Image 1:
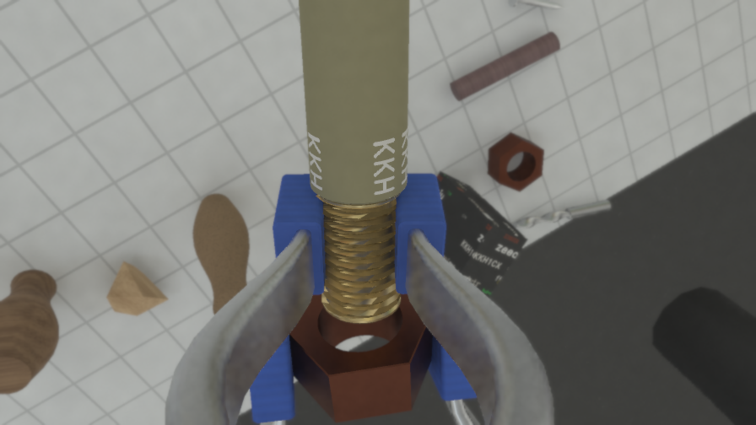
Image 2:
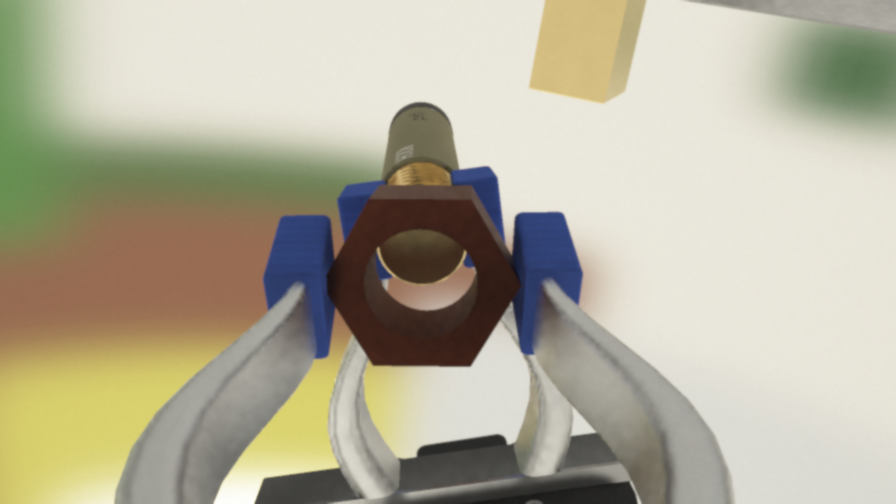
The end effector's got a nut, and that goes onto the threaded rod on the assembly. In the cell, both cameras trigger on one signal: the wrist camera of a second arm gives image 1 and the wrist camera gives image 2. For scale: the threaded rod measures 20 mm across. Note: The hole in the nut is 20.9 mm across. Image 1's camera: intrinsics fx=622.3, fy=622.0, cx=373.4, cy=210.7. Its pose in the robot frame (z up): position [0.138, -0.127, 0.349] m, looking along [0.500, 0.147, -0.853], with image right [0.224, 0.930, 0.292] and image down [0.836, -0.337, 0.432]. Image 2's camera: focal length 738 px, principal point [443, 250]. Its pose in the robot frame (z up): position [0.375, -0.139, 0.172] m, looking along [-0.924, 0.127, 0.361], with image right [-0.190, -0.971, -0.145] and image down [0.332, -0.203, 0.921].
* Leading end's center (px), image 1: [360, 319]
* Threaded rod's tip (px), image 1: [361, 300]
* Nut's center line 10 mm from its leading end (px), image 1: [362, 347]
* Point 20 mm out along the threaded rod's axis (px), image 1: [363, 364]
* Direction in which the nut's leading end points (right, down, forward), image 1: [-0.06, -0.81, -0.58]
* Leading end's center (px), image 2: [426, 262]
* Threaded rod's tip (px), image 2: [422, 244]
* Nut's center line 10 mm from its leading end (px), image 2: [423, 275]
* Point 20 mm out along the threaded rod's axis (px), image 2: [422, 283]
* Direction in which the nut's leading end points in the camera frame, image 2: [0.04, -0.24, 0.97]
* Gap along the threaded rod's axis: 4 mm
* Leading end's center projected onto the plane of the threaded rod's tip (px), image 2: [426, 255]
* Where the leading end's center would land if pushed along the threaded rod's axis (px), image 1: [359, 307]
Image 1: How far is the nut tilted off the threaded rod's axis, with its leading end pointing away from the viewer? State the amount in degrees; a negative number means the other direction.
-8
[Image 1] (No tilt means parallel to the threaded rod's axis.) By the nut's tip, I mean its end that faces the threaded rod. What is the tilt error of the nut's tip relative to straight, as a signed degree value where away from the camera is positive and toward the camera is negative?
-8°
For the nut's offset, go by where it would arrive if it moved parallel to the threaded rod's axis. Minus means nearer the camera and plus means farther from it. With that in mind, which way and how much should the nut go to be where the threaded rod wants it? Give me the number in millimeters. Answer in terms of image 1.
+3 mm
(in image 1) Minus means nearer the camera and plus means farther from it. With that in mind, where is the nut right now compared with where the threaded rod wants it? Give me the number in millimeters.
-3 mm
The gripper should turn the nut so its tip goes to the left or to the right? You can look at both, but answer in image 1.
So the tip goes to the right.
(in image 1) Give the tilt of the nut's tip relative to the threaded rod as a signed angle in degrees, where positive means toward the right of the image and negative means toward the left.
-3°
